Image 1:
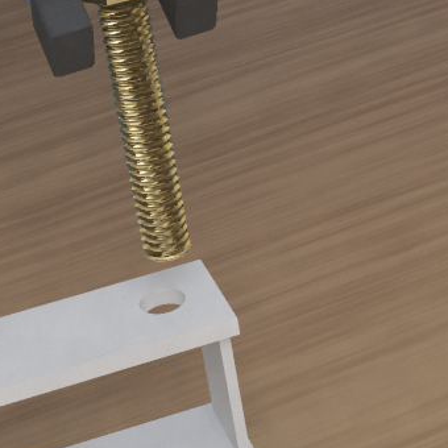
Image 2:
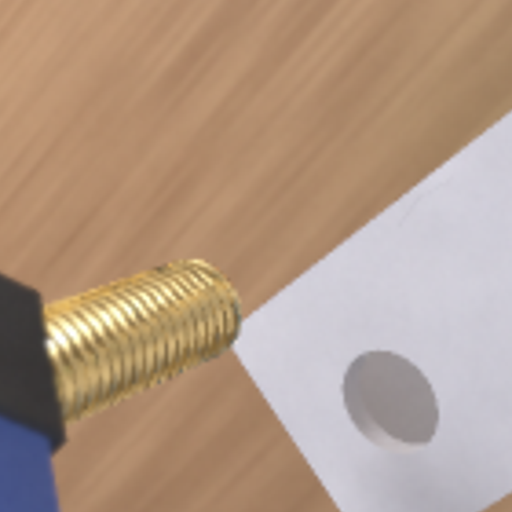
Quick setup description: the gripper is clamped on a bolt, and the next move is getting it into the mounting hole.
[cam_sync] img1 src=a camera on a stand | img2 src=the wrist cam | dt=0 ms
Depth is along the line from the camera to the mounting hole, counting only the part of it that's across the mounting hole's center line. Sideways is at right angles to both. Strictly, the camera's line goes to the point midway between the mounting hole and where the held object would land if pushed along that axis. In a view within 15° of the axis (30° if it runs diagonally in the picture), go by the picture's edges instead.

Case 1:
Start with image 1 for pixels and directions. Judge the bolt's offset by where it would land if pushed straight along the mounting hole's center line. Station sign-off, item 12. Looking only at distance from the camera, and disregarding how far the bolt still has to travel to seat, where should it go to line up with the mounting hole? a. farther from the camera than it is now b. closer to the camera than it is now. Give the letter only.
a

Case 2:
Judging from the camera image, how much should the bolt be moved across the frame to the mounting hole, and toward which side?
4 mm toward the left

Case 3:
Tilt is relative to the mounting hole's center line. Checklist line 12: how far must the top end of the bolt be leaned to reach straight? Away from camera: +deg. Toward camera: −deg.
-2°
